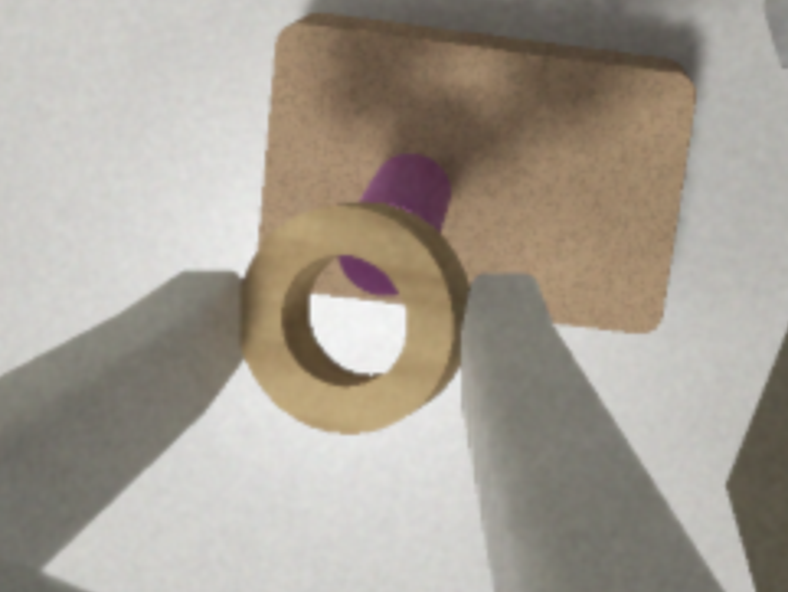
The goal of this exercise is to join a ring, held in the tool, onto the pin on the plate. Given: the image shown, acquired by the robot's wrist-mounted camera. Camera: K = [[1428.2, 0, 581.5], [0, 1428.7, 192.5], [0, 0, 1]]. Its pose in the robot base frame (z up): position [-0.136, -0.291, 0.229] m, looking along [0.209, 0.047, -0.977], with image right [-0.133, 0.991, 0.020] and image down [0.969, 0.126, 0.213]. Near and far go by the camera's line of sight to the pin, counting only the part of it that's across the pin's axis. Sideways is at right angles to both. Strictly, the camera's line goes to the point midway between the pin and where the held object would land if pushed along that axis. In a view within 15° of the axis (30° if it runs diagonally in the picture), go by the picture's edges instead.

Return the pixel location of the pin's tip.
(384, 250)
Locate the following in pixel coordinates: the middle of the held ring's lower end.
(369, 310)
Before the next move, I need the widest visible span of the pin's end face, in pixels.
96
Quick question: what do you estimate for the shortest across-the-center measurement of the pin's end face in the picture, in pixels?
91
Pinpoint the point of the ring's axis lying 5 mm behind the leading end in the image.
(352, 317)
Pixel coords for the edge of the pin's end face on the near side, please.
(403, 208)
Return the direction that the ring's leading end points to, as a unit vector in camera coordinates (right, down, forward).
[0.22, -0.06, 0.97]
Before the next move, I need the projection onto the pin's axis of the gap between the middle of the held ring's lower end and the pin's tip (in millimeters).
19.8
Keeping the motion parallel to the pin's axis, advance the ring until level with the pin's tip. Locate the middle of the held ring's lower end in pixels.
(388, 265)
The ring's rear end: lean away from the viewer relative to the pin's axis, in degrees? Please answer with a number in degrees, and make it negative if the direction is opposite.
-2
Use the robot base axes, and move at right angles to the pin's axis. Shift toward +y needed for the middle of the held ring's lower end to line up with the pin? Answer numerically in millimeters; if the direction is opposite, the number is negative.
-0.7
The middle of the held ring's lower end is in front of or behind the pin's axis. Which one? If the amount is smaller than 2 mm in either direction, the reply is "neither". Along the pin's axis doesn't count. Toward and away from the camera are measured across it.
neither
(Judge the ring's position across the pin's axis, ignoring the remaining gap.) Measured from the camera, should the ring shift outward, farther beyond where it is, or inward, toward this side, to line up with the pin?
Inward
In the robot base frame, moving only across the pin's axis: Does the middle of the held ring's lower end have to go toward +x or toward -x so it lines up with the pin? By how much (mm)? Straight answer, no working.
1.8 mm -x
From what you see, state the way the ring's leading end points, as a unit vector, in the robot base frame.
[0.12, 0.25, -0.96]
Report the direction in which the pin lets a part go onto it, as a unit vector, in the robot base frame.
[0.00, 0.00, -1.00]
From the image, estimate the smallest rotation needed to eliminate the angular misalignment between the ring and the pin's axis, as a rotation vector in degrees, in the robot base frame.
[-15, 7, 0]
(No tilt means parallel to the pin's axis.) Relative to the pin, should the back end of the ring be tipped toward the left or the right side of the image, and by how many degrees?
Toward the right side, 16 degrees
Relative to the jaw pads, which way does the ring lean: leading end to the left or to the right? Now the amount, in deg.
14° right
